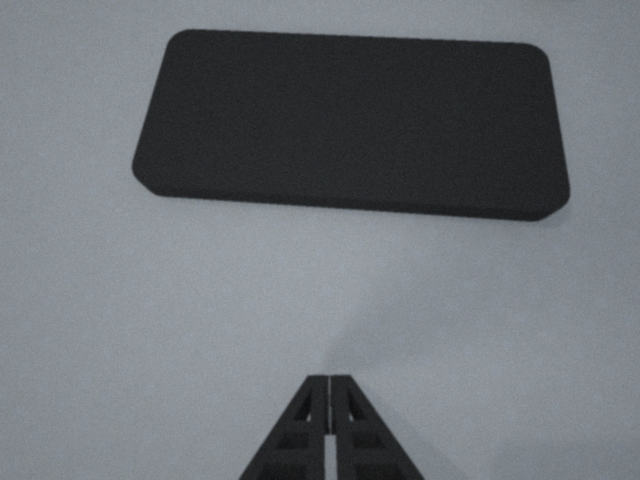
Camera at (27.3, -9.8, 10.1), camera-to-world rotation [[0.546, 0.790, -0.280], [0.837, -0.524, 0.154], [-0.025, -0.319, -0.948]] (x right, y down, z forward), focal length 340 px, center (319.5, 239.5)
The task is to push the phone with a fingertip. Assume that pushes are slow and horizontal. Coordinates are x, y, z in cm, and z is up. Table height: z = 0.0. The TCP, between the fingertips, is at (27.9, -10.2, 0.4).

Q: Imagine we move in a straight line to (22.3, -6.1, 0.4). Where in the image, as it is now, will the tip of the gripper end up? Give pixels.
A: (340, 154)

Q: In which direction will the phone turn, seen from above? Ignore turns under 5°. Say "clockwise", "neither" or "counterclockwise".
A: neither
